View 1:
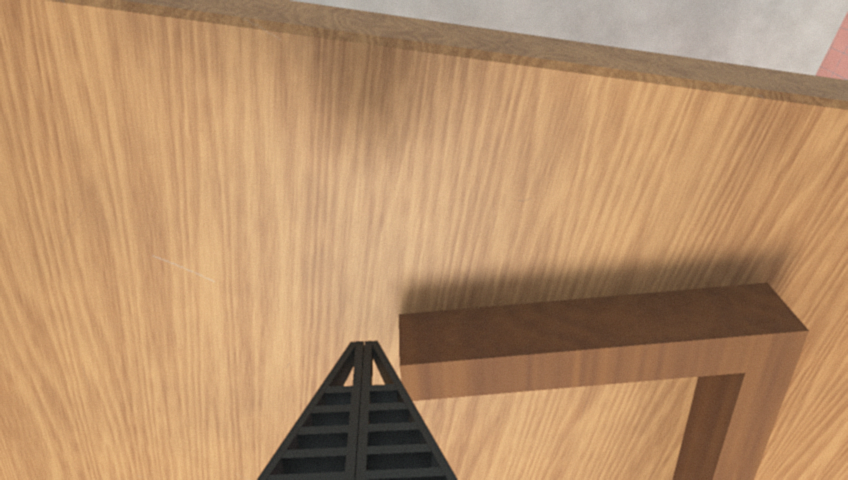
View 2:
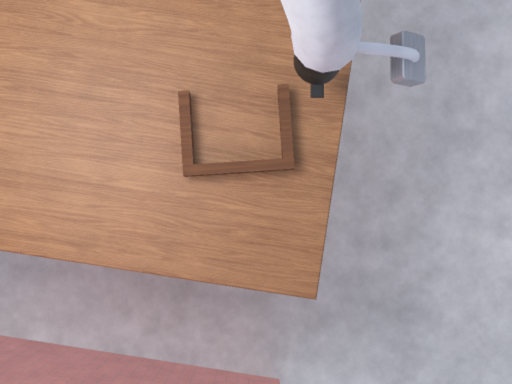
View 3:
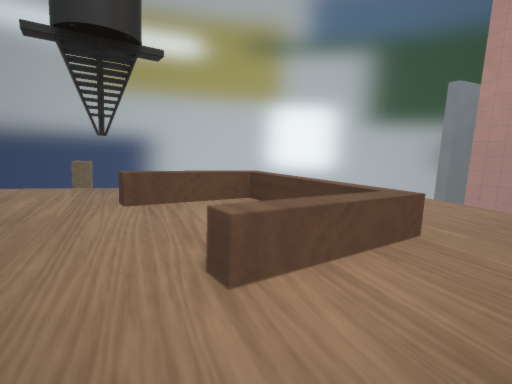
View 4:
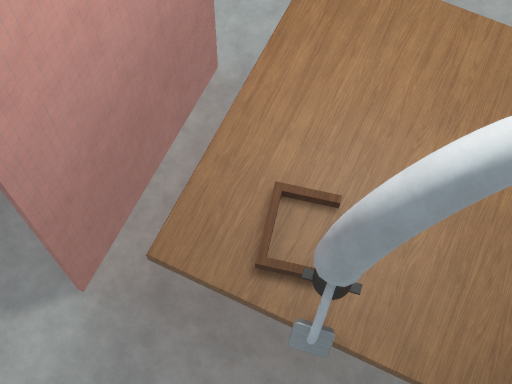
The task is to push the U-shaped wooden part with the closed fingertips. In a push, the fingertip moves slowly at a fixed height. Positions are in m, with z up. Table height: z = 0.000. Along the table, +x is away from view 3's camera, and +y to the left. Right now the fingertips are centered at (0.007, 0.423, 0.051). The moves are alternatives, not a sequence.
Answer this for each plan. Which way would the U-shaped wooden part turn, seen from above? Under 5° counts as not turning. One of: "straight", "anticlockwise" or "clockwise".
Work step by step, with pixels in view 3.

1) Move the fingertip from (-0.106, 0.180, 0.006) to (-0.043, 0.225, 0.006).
Center of mass: (270, 197)
Path: (502, 245) to (357, 212)
Looking along the push, its line passes 0.043 m right of the center of mass.
Pushing on the right turns it counterclockwise.
Answer: anticlockwise

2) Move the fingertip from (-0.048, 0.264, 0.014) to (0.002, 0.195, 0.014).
Center of mass: (270, 197)
Path: (302, 199) to (376, 192)
Looking along the push, its line passes 0.023 m right of the center of mass.
Pushing on the right turns it counterclockwise.
Answer: anticlockwise

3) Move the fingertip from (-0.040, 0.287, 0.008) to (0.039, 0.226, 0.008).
Center of mass: (270, 197)
Path: (265, 205) to (327, 192)
Looking along the push, its line passes 0.001 m right of the center of mass.
That leaves almost no lever to turn it.
Answer: straight

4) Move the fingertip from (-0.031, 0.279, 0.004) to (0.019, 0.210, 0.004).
Center of mass: (270, 197)
Path: (276, 208) to (350, 200)
The line of the push goes through the center of mass.
That leaves almost no lever to turn it.
Answer: straight

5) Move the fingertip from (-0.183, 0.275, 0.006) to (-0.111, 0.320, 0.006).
Center of mass: (270, 197)
Path: (351, 343) to (196, 234)
Looking along the push, its line passes 0.072 m left of the center of mass.
Pushing on the left turns it clockwise.
Answer: clockwise

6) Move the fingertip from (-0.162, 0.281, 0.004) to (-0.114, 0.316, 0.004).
Center of mass: (270, 197)
Path: (302, 300) to (204, 240)
Looking along the push, its line passes 0.073 m left of the center of mass.
Pushing on the left turns it clockwise.
Answer: clockwise
